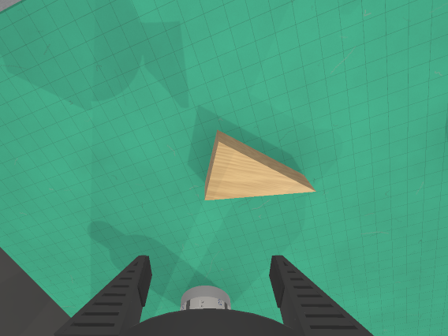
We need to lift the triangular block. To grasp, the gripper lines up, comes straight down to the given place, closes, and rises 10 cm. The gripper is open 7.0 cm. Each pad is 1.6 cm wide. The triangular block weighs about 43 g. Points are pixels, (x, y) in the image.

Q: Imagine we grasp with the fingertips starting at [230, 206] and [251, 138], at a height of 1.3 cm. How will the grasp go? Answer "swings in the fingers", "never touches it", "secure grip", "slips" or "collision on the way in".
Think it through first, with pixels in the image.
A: Way in: clear.
The fingers overlap it by 1.6 cm from their tips.
Width at the pads: 4.2 cm
Once gripped, the pads press on it about 15° from head-on.
Weight: about 43 g
Center of mass: [244, 171], 0.2 cm horizontally from the middle of where it's gripped
The pads can hold that.
Answer: secure grip
